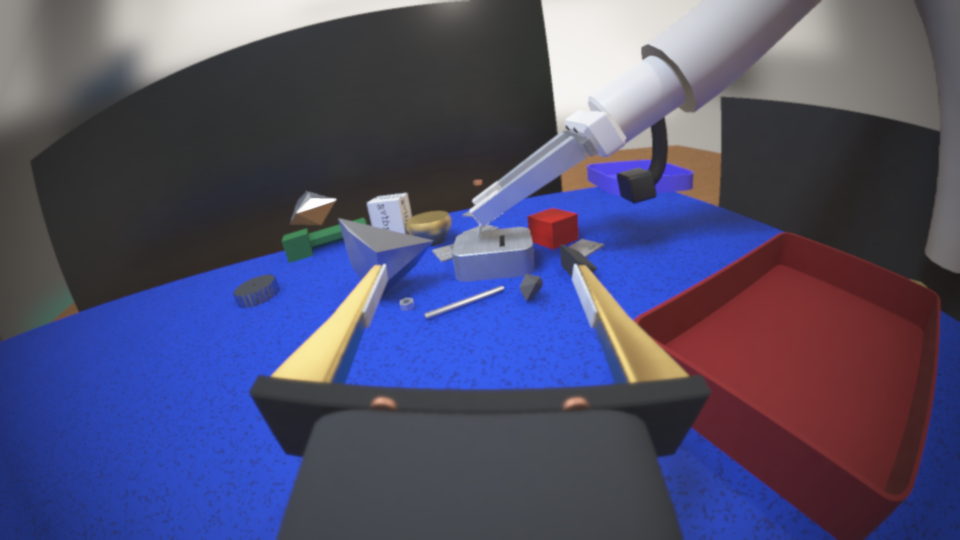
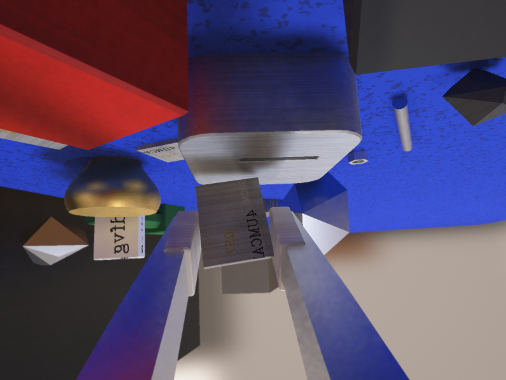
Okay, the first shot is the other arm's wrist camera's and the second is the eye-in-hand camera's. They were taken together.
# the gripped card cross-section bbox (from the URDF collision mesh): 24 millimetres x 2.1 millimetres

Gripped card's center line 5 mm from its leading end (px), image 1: (480, 227)

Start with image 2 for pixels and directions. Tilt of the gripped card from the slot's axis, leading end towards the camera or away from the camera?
Away

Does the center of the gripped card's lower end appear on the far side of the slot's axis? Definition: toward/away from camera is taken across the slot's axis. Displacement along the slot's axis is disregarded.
Yes
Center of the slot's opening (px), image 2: (278, 159)
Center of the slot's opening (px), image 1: (502, 240)
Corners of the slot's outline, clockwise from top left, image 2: (239, 158), (318, 156), (315, 159), (239, 162)
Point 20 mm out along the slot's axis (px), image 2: (282, 219)
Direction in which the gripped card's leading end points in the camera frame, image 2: [-0.18, -0.86, 0.48]
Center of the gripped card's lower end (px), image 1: (479, 232)
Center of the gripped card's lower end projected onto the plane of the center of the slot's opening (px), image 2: (226, 175)
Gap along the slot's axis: 3 mm

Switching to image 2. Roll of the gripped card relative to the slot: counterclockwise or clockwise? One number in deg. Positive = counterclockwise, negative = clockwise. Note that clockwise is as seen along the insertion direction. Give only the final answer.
0.1
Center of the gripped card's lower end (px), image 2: (227, 182)
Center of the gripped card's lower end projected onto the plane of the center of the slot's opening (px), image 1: (479, 235)
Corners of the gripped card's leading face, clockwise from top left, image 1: (478, 226), (481, 227), (479, 239), (477, 238)

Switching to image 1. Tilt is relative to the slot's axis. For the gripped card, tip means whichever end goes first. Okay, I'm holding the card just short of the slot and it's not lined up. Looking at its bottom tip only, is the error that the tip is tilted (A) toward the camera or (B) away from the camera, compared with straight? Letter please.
B

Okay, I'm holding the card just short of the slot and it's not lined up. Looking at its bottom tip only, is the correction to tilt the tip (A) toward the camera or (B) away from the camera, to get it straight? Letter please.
A
